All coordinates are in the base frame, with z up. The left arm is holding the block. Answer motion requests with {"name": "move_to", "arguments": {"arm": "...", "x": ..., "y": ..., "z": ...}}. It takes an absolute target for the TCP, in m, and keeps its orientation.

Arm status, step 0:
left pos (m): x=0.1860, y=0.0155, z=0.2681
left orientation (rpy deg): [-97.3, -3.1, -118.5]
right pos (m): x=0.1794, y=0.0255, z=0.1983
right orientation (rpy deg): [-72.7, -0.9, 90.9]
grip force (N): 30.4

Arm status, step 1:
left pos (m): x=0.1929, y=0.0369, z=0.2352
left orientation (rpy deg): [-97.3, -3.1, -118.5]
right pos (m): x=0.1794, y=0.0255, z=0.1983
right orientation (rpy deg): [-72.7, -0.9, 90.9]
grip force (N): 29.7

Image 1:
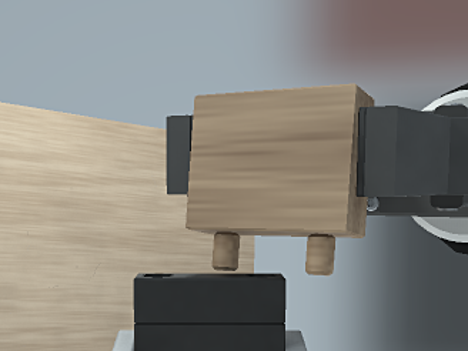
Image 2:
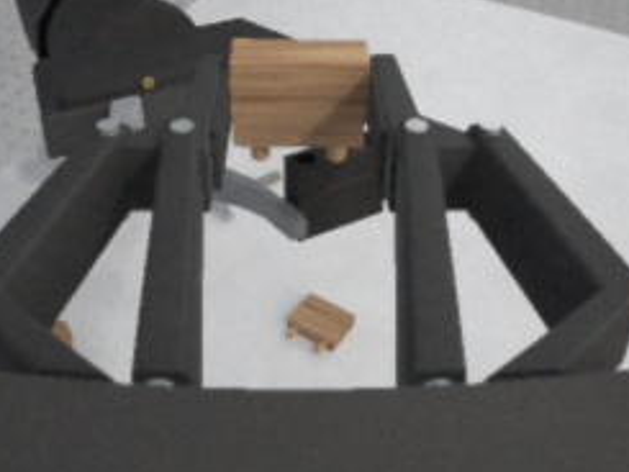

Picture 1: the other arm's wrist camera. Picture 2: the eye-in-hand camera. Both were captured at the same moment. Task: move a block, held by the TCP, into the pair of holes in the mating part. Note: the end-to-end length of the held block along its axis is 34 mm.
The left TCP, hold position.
{"name": "move_to", "arguments": {"arm": "left", "x": 0.1929, "y": 0.0369, "z": 0.2352}}
